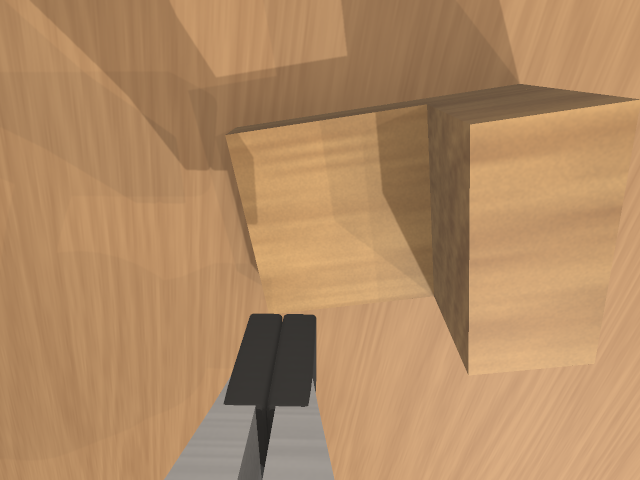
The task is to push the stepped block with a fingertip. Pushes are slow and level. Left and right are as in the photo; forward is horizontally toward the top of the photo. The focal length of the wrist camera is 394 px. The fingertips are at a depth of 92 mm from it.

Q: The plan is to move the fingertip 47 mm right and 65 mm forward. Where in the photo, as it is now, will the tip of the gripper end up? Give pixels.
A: (555, 34)

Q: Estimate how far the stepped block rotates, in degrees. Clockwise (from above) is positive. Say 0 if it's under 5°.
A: 24

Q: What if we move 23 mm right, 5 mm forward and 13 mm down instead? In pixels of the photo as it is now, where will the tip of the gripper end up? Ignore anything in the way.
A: (376, 299)

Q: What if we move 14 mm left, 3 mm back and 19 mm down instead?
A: (243, 310)

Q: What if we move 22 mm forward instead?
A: (280, 261)
